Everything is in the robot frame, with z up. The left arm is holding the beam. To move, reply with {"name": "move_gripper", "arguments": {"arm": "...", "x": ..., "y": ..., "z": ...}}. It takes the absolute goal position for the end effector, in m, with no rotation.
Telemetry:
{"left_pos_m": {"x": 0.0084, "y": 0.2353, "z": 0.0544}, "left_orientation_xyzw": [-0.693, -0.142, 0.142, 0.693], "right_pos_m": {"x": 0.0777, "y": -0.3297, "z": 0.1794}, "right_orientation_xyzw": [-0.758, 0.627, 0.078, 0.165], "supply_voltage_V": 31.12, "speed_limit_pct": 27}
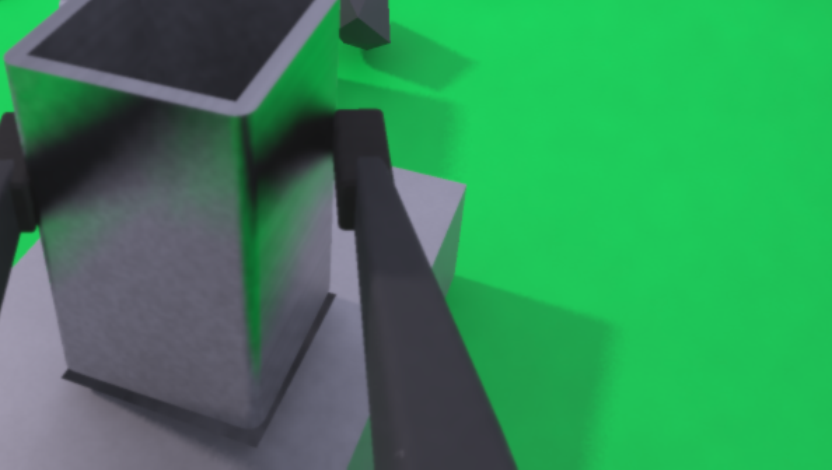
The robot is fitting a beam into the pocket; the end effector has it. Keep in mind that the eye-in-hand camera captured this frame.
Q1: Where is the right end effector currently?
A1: {"x": 0.0777, "y": -0.3297, "z": 0.1794}

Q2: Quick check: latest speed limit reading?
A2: 27%
